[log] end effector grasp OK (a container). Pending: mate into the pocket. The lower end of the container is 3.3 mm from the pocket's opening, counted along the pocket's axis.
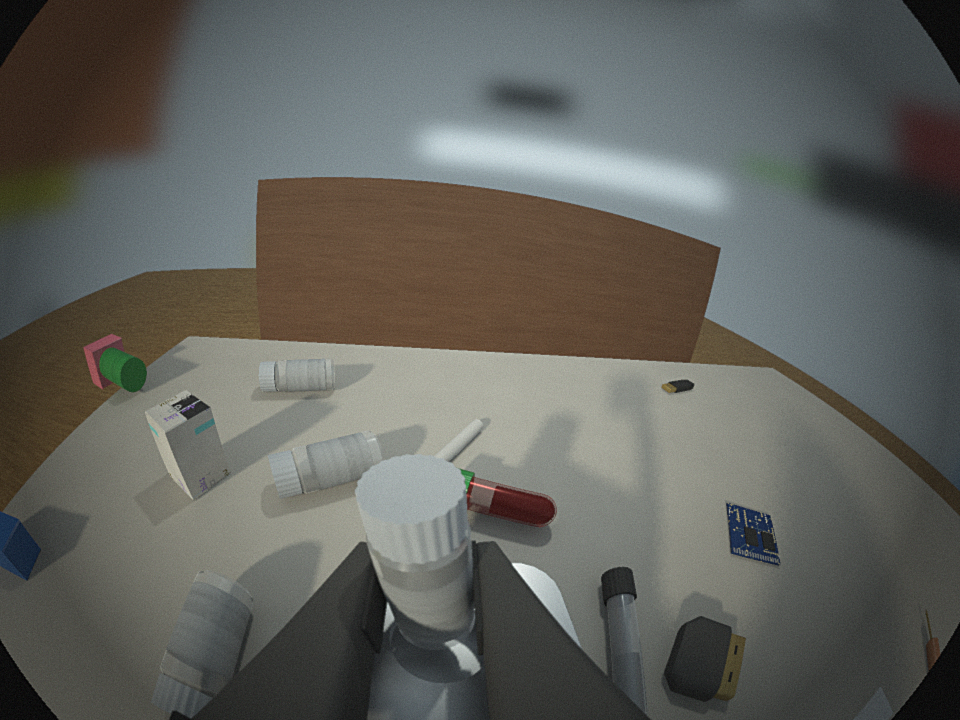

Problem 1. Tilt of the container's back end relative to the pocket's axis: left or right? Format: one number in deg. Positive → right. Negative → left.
-8.4
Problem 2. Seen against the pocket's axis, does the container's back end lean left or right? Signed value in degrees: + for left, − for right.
8.4
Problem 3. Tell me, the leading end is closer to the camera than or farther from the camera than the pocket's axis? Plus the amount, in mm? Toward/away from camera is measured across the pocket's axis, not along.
5 mm farther
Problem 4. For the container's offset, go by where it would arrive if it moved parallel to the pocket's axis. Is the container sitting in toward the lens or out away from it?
out
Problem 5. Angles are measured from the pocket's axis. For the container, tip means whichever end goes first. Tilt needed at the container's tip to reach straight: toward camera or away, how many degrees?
Away, 4.2°
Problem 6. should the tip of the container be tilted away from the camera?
yes
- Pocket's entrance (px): (441, 638)
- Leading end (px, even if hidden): (436, 619)
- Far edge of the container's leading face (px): (439, 595)
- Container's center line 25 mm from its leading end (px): (426, 577)
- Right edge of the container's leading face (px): (468, 621)
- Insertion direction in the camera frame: [-0.12, 0.92, 0.38]
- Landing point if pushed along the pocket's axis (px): (435, 623)
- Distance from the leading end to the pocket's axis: 6 mm
